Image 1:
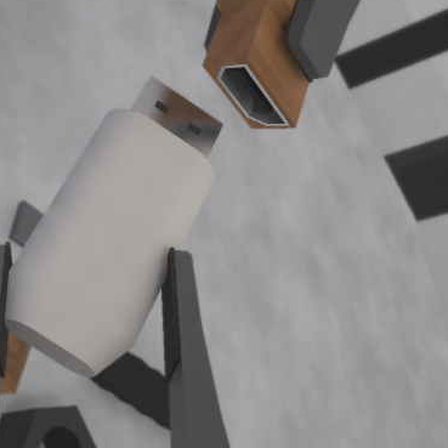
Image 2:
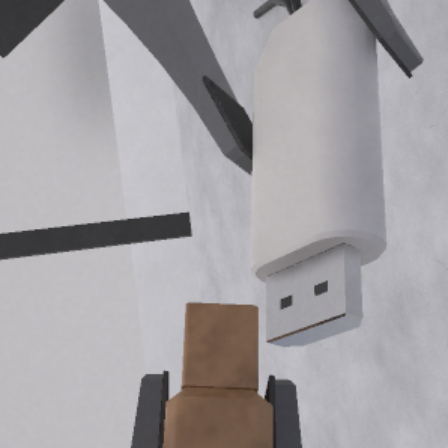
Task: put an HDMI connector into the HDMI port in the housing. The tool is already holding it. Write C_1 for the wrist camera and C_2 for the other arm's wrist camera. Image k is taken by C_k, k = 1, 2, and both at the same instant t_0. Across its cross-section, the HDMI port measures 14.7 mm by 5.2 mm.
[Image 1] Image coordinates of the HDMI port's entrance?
(250, 96)
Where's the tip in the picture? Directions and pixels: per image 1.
(182, 105)
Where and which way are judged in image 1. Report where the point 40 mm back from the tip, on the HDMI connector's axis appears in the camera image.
(67, 315)
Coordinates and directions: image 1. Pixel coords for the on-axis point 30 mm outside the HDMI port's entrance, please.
(190, 277)
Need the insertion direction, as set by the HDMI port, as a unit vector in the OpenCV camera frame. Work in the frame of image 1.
[0.36, -0.84, 0.40]
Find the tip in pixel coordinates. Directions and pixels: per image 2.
(317, 333)
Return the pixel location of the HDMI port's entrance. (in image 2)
(218, 341)
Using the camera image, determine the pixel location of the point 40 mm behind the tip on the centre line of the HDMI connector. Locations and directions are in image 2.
(312, 54)
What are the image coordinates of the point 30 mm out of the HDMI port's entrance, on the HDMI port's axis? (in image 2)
(224, 146)
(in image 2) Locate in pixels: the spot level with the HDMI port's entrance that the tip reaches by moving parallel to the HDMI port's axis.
(318, 343)
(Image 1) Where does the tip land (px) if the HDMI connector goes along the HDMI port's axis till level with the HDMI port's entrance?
(184, 98)
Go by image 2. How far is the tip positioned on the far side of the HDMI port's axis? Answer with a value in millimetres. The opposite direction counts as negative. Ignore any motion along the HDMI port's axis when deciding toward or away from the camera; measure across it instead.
0.6
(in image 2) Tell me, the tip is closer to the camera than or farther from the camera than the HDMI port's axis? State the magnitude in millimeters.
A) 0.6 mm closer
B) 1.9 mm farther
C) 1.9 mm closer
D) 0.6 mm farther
D
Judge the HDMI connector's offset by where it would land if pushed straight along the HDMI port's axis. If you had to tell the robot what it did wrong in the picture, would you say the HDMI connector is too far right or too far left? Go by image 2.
I'd say it's too far right.
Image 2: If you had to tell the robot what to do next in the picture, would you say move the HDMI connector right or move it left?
I'd say move it left.
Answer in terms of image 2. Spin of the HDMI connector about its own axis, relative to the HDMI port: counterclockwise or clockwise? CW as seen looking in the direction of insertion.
Counterclockwise
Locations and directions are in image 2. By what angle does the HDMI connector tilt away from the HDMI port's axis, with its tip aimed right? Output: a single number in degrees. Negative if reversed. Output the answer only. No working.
-1
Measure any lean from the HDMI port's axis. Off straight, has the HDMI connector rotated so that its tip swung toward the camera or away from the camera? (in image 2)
Away from the camera
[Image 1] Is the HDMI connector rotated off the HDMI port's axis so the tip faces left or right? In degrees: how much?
Right, 6 degrees
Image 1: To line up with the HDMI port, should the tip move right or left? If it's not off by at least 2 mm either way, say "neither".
Right
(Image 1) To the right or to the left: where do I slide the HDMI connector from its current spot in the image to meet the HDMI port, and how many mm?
To the right, 9.6 mm
